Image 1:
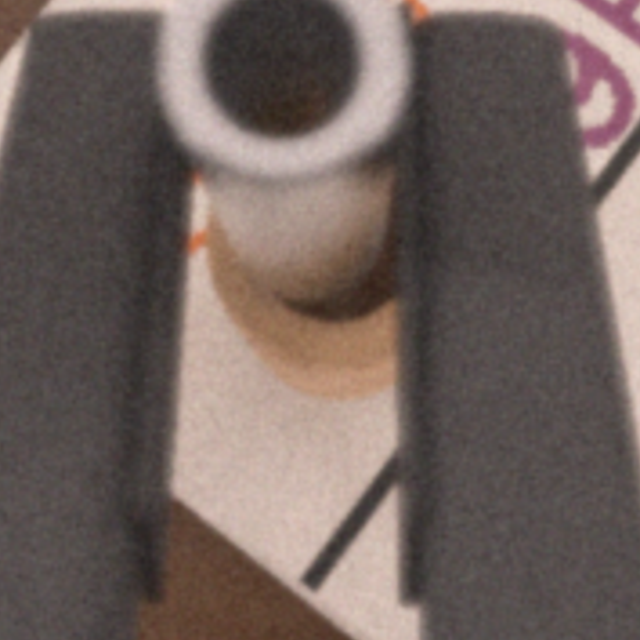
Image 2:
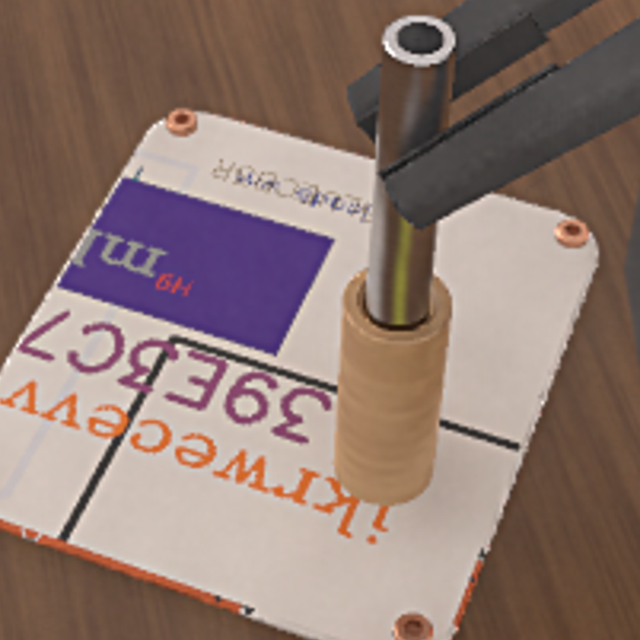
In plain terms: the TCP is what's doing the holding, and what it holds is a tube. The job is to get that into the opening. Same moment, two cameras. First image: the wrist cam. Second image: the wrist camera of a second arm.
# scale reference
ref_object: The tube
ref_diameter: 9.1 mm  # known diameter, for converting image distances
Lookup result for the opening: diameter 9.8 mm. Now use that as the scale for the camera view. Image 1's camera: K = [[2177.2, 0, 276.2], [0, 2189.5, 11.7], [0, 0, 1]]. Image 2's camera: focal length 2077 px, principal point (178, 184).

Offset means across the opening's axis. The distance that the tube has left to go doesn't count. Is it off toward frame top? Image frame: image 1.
Yes

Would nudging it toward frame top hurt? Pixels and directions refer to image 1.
Yes

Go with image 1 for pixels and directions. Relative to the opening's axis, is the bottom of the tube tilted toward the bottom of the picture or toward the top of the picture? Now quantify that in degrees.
0°

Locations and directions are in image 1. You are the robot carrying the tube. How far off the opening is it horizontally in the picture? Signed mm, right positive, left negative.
-1.6 mm

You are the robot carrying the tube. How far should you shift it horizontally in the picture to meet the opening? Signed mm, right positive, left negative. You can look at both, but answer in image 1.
+1.6 mm

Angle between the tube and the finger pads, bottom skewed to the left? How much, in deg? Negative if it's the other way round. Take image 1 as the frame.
0

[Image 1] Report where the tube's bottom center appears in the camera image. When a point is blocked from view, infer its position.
(307, 222)

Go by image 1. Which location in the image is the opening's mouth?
(335, 238)

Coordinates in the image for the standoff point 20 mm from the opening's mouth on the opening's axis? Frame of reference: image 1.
(331, 191)

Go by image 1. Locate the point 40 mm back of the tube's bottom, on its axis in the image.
(288, 103)

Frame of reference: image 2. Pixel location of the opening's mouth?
(397, 301)

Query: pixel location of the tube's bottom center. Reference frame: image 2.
(397, 300)

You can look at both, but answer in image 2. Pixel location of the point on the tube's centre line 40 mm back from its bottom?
(415, 92)

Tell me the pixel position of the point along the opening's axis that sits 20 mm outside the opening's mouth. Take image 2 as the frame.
(405, 203)

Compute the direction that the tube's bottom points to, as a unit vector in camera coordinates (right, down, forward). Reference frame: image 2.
[0.02, 0.69, 0.72]

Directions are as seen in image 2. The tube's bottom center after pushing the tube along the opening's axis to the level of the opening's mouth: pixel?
(396, 310)

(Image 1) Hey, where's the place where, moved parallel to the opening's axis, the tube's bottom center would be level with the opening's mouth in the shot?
(307, 226)
